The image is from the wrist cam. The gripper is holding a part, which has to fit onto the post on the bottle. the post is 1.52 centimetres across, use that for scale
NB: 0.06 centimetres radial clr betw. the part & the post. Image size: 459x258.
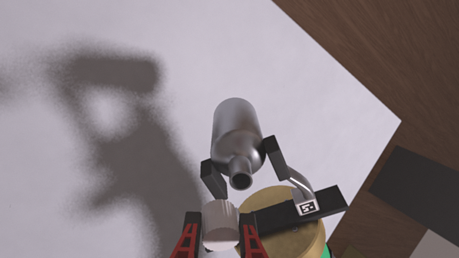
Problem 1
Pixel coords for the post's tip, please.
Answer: (241, 181)

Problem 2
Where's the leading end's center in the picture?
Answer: (218, 211)

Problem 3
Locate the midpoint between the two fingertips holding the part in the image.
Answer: (220, 218)

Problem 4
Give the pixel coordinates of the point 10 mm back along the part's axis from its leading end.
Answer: (219, 224)

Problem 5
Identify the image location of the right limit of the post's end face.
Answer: (253, 181)

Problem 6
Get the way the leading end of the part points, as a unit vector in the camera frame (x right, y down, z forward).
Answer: [-0.13, -0.54, 0.83]

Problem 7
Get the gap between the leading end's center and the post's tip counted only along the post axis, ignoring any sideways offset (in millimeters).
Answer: 12

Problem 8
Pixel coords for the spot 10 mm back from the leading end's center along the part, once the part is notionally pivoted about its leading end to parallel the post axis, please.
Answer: (217, 223)

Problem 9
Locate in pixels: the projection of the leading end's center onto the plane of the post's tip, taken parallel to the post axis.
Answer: (218, 198)

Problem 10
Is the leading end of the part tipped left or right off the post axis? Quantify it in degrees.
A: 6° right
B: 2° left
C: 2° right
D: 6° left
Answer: D

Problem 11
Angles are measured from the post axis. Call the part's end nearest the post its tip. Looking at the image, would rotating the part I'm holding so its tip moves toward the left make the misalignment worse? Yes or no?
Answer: Yes

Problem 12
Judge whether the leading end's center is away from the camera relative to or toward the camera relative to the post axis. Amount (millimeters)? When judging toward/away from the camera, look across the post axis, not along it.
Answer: 13 mm away

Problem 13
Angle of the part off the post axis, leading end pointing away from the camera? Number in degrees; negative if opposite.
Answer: -8

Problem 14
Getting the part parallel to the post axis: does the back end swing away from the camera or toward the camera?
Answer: Toward
